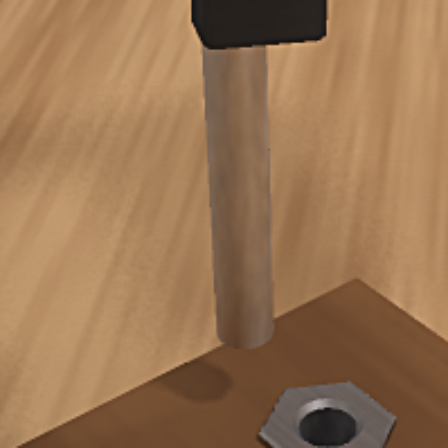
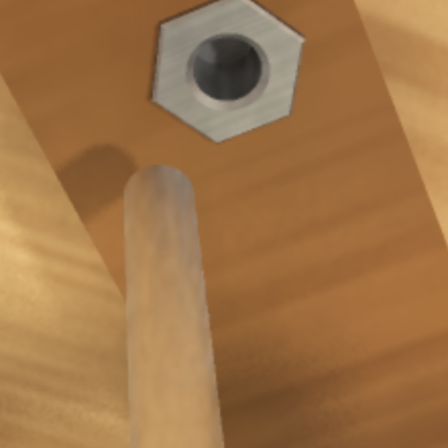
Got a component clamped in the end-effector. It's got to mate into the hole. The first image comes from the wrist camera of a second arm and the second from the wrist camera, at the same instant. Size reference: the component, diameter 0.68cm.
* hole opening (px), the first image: (328, 422)
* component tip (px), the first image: (245, 330)
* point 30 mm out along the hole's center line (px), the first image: (334, 215)
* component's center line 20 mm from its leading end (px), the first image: (240, 192)
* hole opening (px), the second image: (227, 72)
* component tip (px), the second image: (158, 195)
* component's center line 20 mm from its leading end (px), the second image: (167, 318)
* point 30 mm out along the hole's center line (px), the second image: (249, 222)
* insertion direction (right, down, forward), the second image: [-0.02, -0.49, 0.87]
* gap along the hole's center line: 10.4 mm
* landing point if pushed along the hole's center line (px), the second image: (157, 146)
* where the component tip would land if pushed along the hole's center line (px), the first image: (245, 397)

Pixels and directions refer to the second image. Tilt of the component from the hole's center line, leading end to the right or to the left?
left

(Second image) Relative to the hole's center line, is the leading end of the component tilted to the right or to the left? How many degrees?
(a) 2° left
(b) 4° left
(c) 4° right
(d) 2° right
a

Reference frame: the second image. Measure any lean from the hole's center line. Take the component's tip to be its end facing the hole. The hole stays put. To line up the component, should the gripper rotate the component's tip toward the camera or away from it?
Rotate the tip 2° away from the camera.

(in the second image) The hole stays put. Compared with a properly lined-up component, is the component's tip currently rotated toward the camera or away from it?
The tip is rotated 2° toward the camera.

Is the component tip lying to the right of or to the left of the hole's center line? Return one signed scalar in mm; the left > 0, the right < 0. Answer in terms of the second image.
7.8

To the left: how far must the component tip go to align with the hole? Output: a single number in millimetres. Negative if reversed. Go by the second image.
-7.8

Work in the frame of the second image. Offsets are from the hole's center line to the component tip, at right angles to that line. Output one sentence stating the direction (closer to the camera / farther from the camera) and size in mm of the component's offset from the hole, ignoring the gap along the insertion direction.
The component is 7.8 mm farther from the camera.

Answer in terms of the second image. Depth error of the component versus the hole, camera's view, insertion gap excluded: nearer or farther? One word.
farther

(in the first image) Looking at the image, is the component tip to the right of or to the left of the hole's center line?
left

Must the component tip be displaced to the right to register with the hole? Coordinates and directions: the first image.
yes
